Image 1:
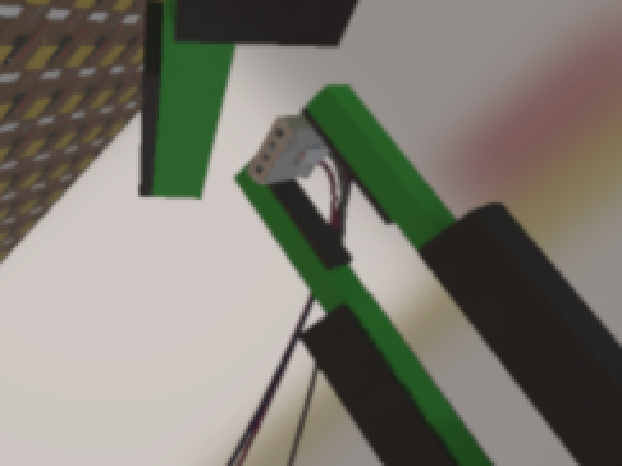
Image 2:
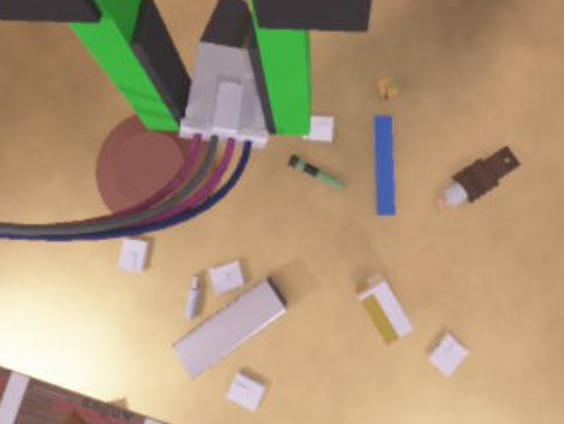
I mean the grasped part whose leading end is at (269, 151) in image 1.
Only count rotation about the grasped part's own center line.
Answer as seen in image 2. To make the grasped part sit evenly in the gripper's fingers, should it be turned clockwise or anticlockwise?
Anticlockwise

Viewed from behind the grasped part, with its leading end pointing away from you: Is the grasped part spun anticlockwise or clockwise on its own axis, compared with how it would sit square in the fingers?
Clockwise
